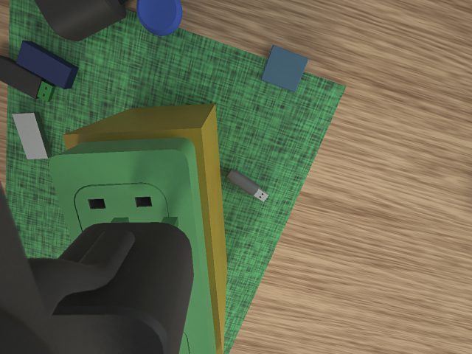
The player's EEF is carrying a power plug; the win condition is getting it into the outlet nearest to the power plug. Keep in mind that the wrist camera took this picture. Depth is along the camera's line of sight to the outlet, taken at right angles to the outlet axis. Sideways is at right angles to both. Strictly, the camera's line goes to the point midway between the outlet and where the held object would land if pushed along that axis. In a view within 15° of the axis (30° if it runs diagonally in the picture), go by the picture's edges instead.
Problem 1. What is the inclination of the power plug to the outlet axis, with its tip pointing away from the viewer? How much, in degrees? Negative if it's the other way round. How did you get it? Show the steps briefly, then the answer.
If it were straight, the power plug would be seen about 37° from end-on
It's seen about 37° from end-on
Its back end leans 37 - 37 = 0°
Final answer: 0

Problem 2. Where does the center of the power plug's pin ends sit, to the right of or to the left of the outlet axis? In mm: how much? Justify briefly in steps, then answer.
Tip at (149, 238), outlet at (124, 220)
Gap along the axis ≈ 8.1 mm
Pushed straight in, it lands at (154, 229)
Its miss has a component of 30.4 px to the right
Scale that way ≈ 2.11 px/mm
Offset = 30.4 / 2.11 = 14.4 mm
Final answer: right, 14.4 mm

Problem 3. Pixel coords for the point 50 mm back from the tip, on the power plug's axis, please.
(101, 334)

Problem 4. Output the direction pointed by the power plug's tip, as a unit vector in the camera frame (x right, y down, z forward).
[0.00, -0.36, 0.93]

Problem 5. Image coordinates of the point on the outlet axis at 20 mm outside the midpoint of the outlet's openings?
(106, 245)

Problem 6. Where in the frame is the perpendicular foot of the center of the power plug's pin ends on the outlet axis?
(117, 229)
